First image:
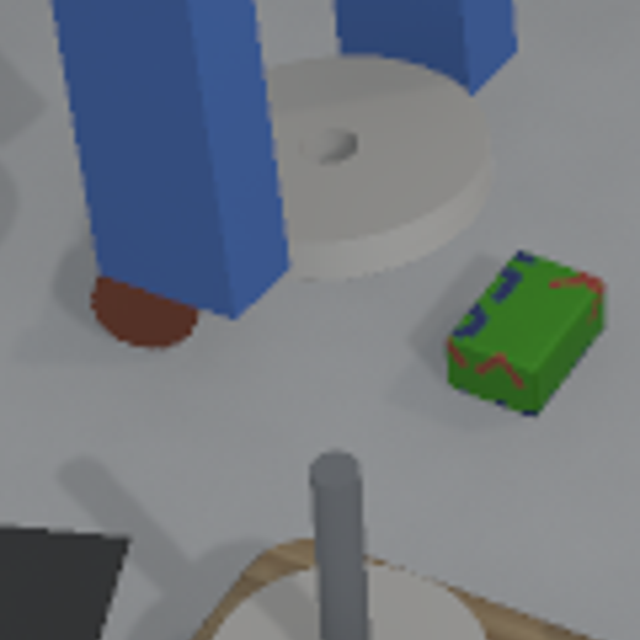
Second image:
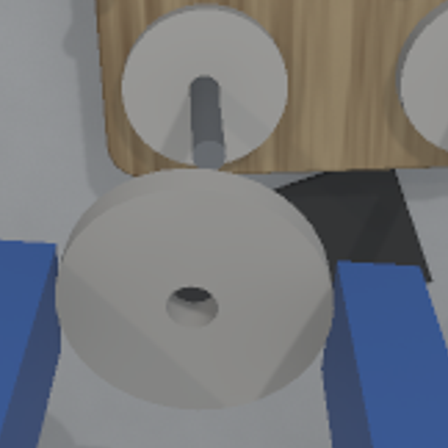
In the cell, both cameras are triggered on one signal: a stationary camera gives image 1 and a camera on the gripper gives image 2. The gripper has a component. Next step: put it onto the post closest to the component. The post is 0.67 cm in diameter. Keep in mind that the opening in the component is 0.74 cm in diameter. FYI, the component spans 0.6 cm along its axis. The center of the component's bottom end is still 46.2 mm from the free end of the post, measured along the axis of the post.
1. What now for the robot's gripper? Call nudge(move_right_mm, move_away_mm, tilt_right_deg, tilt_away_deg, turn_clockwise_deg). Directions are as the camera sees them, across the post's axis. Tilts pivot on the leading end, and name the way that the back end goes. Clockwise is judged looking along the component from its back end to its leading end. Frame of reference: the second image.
nudge(3.7, 0.0, 3, -5, 0)
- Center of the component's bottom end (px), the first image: (333,185)
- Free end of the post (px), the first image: (335,469)
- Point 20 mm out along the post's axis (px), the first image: (328,358)
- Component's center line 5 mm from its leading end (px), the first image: (328,152)
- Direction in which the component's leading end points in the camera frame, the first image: [0.05, 0.81, 0.59]
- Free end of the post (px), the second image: (209,156)
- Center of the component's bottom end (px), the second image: (193,282)
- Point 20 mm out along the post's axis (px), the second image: (212,201)
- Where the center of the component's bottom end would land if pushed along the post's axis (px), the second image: (190,156)
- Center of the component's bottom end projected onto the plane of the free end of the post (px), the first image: (348,451)
